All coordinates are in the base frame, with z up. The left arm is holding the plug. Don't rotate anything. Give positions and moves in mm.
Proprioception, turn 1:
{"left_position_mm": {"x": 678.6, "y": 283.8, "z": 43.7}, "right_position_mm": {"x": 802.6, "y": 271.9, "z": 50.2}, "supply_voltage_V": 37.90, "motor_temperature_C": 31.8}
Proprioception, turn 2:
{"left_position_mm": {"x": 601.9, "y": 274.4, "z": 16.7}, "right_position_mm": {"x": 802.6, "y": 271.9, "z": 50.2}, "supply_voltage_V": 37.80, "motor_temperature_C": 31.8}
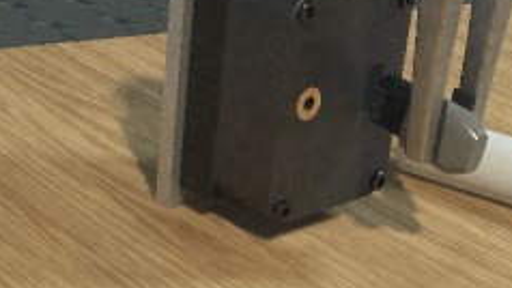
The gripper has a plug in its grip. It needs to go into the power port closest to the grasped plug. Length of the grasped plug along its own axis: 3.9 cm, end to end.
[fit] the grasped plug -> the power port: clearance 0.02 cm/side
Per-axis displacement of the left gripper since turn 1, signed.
{"x": -76.7, "y": -9.4, "z": -27.0}
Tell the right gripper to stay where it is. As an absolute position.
{"x": 802.6, "y": 271.9, "z": 50.2}
